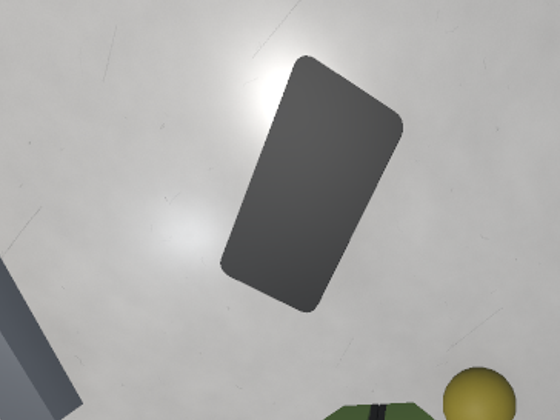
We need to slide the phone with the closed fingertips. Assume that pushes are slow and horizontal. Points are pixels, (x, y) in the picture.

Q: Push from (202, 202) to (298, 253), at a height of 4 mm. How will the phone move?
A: It slides, and turns counterclockwise by about 35° (seen from above).
